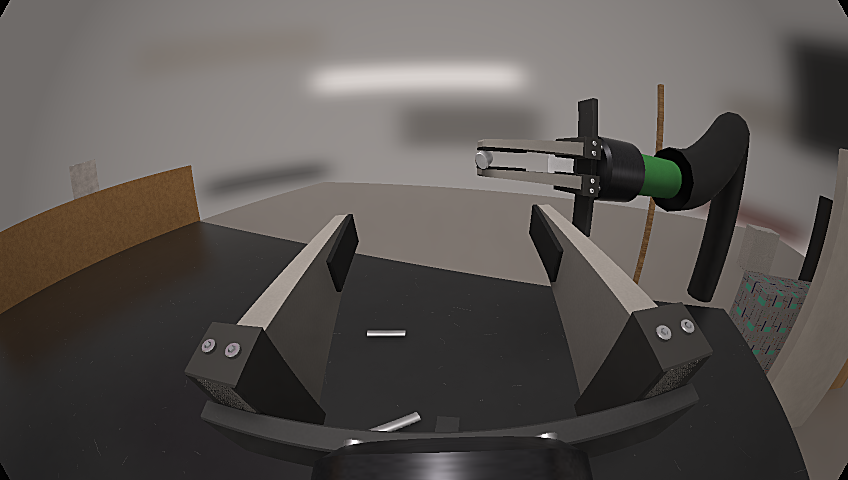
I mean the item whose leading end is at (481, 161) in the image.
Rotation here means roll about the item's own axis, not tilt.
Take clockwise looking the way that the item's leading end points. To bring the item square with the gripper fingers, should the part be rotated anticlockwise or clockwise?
anticlockwise

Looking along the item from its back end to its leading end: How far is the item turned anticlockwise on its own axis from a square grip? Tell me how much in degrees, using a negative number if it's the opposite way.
-26

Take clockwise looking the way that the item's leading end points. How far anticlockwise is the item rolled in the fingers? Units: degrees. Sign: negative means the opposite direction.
-26
